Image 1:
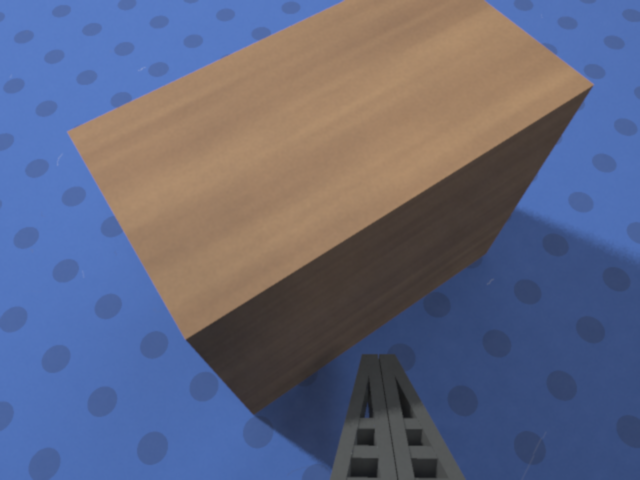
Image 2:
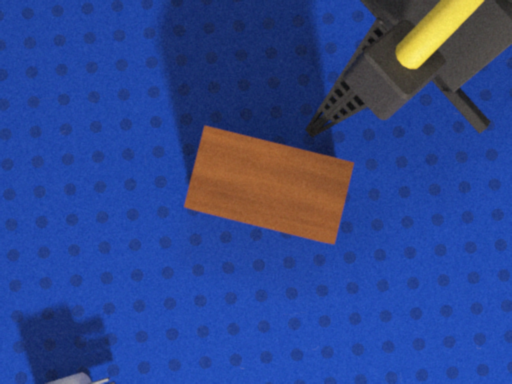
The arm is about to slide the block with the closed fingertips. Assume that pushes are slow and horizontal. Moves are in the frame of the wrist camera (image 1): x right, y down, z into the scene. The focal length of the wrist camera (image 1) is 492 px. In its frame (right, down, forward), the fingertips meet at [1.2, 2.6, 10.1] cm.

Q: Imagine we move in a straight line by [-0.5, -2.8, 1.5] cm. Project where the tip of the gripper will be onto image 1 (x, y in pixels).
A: [349, 230]

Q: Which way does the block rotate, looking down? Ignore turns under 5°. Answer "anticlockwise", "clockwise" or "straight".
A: straight
